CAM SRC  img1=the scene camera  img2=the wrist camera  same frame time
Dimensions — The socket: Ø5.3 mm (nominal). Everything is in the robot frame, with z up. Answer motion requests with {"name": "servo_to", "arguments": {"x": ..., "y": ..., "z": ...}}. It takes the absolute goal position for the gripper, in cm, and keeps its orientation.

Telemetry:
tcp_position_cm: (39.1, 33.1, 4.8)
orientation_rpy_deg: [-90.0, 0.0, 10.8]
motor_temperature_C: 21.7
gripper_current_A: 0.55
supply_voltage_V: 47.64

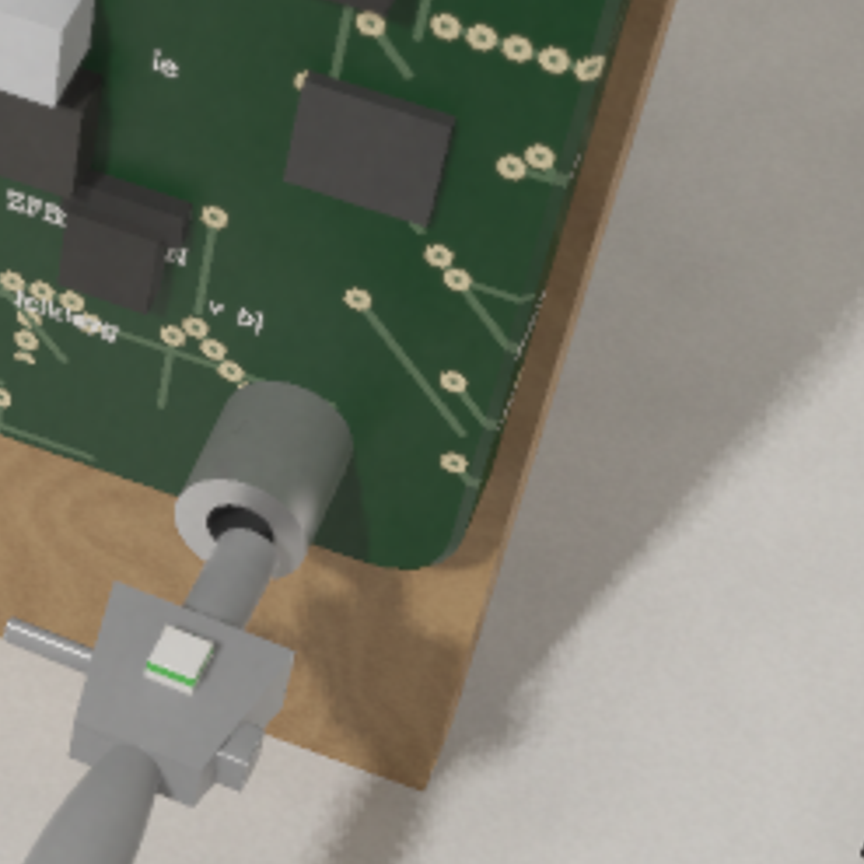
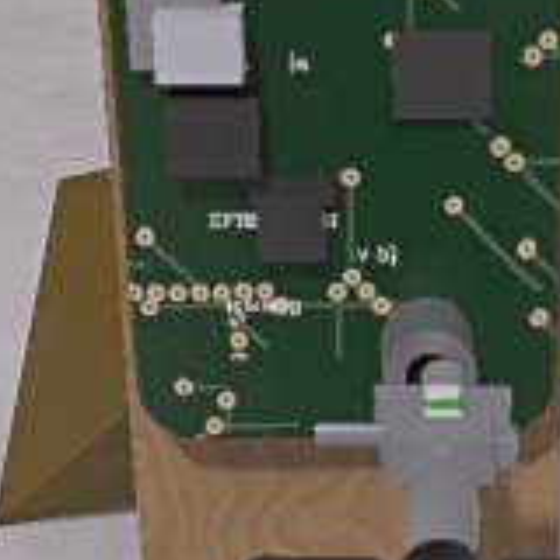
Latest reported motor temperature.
21.7 C
